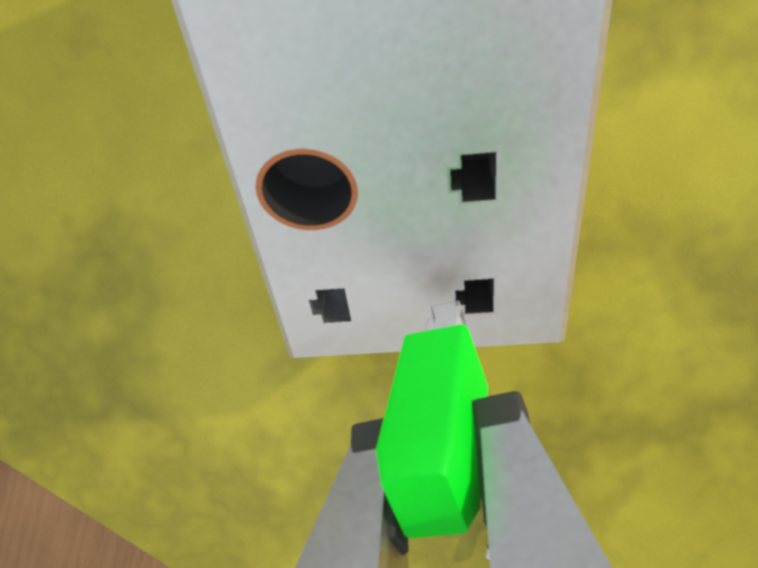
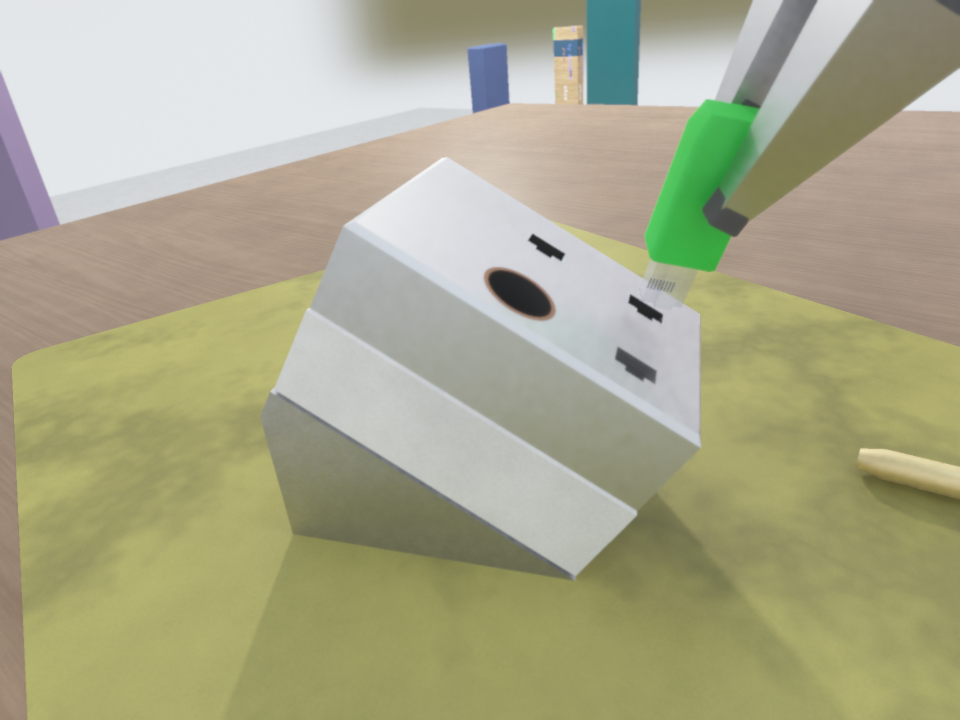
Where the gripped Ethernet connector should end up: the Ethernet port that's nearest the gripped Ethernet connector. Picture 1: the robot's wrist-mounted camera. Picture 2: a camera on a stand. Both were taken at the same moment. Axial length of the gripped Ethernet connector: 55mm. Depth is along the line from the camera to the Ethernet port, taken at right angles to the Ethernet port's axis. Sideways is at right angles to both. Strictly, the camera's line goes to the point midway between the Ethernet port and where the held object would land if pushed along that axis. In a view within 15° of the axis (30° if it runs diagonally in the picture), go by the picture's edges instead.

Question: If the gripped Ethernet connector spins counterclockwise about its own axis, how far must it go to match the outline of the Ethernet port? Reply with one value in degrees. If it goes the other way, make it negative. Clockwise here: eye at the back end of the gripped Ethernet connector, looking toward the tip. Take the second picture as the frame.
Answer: -15

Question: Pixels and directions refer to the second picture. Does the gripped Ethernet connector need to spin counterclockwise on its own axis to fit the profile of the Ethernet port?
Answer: no

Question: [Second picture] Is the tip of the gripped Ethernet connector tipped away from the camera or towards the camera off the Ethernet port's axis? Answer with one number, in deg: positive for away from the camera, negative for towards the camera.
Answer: 11

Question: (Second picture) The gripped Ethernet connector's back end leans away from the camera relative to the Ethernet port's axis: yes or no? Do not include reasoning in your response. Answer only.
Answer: no

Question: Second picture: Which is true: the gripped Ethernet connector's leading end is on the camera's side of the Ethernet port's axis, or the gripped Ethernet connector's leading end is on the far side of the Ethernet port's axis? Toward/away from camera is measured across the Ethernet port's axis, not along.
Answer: camera's side

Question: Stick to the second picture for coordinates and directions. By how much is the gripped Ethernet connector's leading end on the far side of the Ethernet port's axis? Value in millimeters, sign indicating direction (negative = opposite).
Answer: -7

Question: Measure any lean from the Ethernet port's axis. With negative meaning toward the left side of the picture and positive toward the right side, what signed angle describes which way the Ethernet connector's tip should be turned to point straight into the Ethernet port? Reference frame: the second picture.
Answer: -13°

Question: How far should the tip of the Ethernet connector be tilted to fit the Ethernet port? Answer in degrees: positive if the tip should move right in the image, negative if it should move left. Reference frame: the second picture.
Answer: -13°
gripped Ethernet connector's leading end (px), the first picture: (452, 322)
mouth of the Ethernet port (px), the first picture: (479, 296)
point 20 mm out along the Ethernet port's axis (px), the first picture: (487, 362)
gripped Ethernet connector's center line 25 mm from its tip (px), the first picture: (441, 391)
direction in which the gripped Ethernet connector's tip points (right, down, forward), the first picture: [0.18, -0.52, 0.84]
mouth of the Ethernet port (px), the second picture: (645, 308)
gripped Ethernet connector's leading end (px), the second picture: (659, 298)
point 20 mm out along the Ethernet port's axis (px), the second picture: (686, 257)
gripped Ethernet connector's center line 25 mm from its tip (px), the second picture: (691, 222)
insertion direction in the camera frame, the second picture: [-0.44, 0.71, 0.55]
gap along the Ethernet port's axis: 8 mm
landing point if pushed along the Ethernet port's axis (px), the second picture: (643, 318)
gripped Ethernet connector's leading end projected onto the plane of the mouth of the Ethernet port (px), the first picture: (450, 298)
